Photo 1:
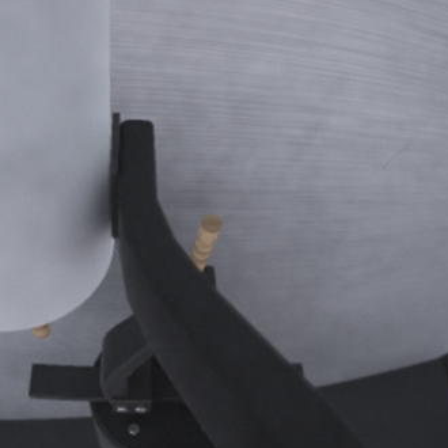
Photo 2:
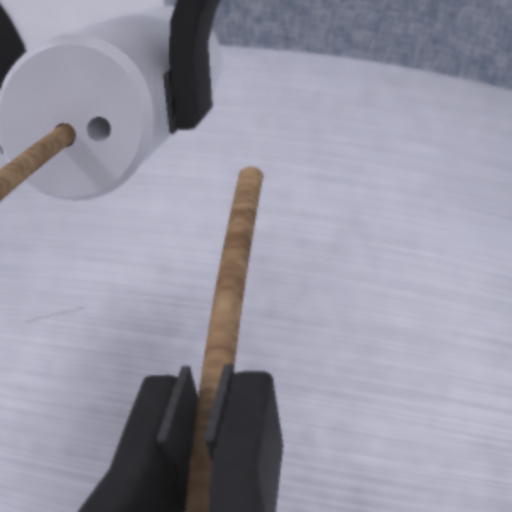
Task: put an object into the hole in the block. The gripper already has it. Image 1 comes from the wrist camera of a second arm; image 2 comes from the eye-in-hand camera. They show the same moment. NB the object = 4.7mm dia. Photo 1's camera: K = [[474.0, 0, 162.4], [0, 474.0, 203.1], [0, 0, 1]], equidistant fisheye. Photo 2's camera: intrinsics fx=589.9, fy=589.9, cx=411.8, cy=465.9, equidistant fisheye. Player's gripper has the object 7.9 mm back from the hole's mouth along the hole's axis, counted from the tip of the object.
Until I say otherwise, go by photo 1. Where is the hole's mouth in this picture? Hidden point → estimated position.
(53, 238)
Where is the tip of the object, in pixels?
(211, 223)
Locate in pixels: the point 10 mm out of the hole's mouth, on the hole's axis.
(59, 268)
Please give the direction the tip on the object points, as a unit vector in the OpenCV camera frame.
[0.05, -0.43, -0.90]
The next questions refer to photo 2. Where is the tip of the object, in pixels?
(251, 176)
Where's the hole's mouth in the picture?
(98, 129)
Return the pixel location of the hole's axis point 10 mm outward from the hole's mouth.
(79, 144)
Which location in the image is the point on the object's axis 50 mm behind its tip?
(213, 403)
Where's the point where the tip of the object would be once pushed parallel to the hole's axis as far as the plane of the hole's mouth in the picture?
(257, 162)
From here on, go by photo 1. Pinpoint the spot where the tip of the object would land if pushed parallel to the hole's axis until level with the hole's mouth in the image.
(216, 199)
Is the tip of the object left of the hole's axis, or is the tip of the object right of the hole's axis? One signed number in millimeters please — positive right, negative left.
32
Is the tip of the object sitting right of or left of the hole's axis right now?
Right
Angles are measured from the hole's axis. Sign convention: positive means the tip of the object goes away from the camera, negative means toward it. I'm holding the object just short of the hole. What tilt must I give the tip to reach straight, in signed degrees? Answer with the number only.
18
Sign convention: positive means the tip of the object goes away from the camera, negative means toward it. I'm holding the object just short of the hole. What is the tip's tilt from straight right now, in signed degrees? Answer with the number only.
-18
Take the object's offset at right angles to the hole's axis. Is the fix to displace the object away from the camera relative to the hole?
No
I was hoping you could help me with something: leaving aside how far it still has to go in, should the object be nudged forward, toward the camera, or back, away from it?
forward
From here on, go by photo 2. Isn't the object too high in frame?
No
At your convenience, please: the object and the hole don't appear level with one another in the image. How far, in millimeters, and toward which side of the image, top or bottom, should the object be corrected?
Toward the top, 13 mm
